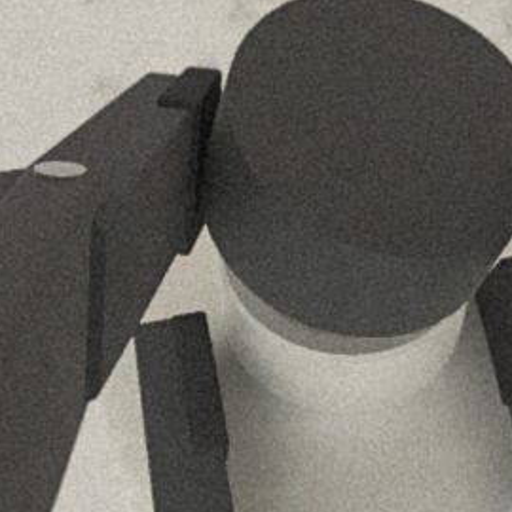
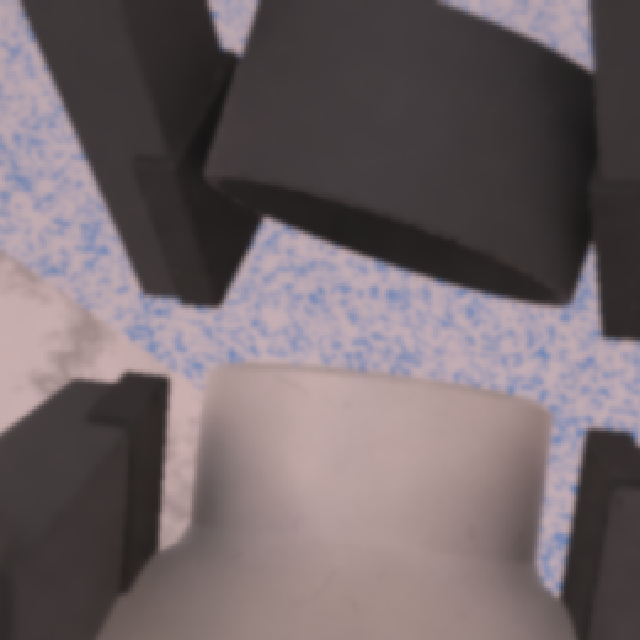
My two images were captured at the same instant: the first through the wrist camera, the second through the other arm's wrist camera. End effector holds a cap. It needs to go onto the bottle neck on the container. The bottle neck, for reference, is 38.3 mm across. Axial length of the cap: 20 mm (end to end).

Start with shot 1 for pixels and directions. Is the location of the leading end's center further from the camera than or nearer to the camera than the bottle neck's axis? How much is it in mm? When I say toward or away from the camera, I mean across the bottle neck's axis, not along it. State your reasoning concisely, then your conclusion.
Shot 1: leading end at (351, 203), bottle neck at (348, 245)
Shot 2: leading end at (389, 243), bottle neck at (381, 389)
Let g be the gap along the axis, d the offset away from shot 1's camera, and s the offset to the right in shot 1
s ≈ 0.0 mm
In shot 1 it looks 5.7 mm out along the axis: 0.55 g + 0.84 d = 5.7
In shot 2 it looks 15.5 mm out along the axis: 1.0 g - 0.09 d + 0.03 s = 15.5
Solving: g = 15.2 mm, d = -3.2 mm
=> Nearer, 3.2 mm

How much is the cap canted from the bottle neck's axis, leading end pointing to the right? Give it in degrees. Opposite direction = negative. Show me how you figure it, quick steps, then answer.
Leading end at (351, 203)
20 mm back along its center line: (393, 114)
If it were straight, that would be at (359, 110)
The difference has a component of 33.7 px to the right
At about 8.13 px/mm, that's 33.7 / 8.13 = 4.1 mm
Its back end leans asin(4.1 / 20) = 12° that way, so its leading end points to the left
=> -12
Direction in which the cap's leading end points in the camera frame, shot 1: [-0.29, 0.54, 0.79]
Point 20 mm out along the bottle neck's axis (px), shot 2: (402, 206)
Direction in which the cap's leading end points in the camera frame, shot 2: [-0.31, 0.95, 0.08]
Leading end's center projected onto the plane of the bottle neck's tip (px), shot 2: (372, 385)
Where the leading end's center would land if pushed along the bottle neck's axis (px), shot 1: (346, 263)
